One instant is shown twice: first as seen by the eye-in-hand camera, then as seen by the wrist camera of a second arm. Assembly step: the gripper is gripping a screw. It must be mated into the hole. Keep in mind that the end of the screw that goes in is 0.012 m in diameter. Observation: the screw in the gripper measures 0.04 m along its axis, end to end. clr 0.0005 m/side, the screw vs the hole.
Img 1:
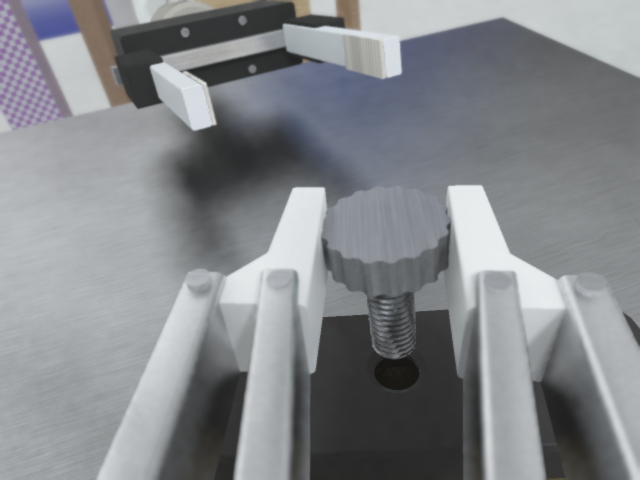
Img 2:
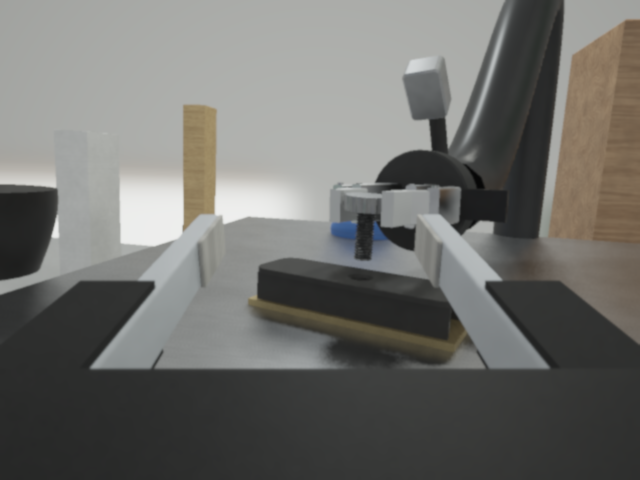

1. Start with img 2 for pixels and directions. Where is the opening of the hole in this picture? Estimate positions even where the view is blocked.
(360, 277)
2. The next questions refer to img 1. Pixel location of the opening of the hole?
(396, 367)
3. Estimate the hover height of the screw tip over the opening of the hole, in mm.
11.8
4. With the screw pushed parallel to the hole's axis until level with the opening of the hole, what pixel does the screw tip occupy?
(395, 369)
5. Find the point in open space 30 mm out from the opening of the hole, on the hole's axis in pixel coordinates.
(393, 293)
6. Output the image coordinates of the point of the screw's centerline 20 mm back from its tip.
(389, 288)
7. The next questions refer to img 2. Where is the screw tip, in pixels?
(362, 258)
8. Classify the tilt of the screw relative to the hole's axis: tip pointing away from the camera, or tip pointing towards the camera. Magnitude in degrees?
2° away
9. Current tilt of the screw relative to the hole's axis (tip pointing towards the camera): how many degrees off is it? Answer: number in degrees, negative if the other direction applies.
-2
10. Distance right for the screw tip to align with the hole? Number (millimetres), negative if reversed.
-0.7
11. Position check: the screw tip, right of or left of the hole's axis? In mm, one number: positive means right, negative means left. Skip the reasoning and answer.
0.7
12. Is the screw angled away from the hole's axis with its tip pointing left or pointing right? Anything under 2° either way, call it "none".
none
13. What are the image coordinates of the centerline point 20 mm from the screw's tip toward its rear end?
(365, 227)
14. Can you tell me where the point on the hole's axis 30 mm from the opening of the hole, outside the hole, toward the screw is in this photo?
(363, 230)
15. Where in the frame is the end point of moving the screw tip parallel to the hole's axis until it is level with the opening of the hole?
(361, 277)
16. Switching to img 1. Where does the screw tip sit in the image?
(394, 342)
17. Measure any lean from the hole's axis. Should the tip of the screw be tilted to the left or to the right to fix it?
The tip should be tilted to the left.
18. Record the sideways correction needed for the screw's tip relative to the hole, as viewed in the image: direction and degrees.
Left, 2°
